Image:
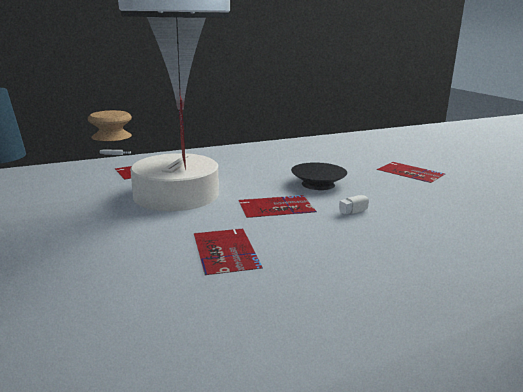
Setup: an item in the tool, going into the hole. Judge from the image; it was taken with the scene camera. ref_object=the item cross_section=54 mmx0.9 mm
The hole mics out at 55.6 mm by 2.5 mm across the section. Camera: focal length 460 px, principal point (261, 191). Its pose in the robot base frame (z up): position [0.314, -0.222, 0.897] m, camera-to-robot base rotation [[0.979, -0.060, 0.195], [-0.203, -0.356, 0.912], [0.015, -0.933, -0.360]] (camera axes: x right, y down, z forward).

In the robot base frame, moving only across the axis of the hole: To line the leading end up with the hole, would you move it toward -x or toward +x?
-x
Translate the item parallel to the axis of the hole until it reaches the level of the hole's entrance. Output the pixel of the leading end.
(183, 163)
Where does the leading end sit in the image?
(183, 162)
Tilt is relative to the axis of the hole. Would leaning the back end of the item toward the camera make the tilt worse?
Yes
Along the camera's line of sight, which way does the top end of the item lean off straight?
Toward the camera
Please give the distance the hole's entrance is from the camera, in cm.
59.6 cm
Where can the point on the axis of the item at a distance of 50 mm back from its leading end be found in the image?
(181, 124)
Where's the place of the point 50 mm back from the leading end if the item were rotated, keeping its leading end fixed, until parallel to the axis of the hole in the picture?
(182, 123)
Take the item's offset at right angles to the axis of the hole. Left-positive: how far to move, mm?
6.5 mm
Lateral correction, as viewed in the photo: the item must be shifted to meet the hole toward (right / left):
Left
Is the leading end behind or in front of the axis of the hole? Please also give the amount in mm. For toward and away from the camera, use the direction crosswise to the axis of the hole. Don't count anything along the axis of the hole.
Hard to tell from this view: probably between 13.0 mm in front and 5.0 mm behind. A closer look or another angle would help.
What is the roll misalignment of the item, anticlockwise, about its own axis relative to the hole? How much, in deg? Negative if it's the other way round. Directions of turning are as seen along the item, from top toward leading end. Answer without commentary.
29
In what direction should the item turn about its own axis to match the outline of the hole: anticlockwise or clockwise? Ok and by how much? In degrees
clockwise, 29°
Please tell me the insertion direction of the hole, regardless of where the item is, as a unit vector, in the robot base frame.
[0.00, 0.00, -1.00]
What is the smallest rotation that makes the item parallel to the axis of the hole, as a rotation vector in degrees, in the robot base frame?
[-3, 1, 0]
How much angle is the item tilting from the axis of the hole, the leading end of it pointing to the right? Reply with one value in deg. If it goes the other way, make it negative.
1
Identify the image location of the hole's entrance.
(178, 162)
